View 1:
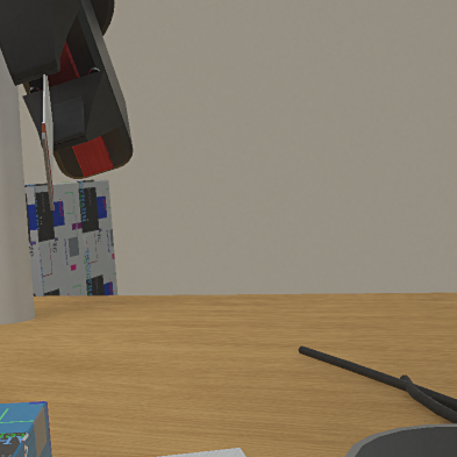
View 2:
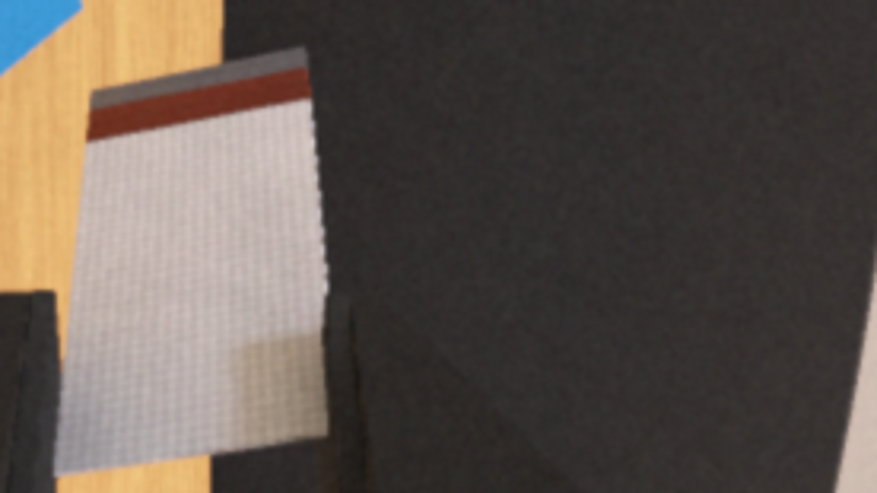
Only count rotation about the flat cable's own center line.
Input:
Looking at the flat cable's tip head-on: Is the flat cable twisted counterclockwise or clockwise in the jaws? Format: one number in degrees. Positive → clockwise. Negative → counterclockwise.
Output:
15
